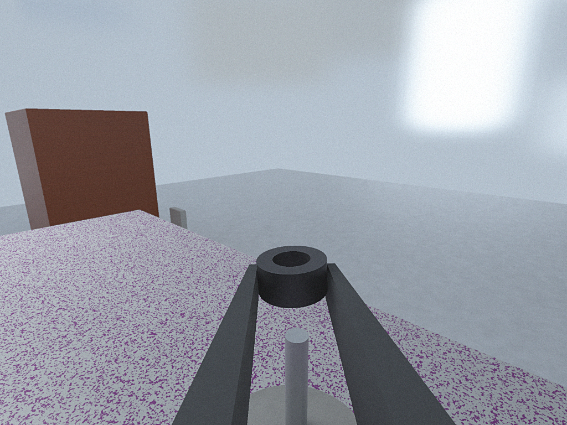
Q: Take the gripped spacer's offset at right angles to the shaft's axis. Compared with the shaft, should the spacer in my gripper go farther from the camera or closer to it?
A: It should go farther from the camera.

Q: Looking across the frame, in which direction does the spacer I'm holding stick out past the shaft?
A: To the left.

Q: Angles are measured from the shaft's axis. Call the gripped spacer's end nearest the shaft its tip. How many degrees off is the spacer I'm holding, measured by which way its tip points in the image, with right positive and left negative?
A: 3°

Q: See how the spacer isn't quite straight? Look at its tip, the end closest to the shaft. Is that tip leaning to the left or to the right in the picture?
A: Right

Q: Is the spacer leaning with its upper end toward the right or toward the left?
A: Its upper end is leaning toward the left.
